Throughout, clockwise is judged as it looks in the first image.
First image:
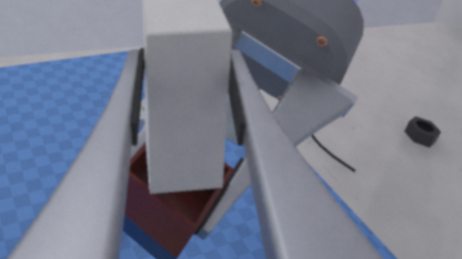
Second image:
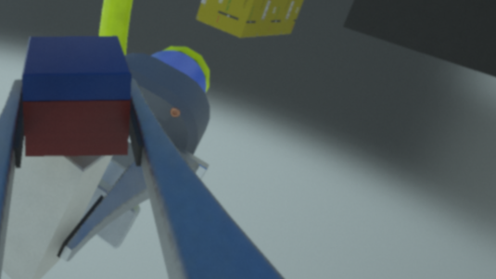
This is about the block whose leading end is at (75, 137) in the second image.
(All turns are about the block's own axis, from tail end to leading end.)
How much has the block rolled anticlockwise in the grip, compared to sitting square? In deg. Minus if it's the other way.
6
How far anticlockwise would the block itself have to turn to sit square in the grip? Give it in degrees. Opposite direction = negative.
-6
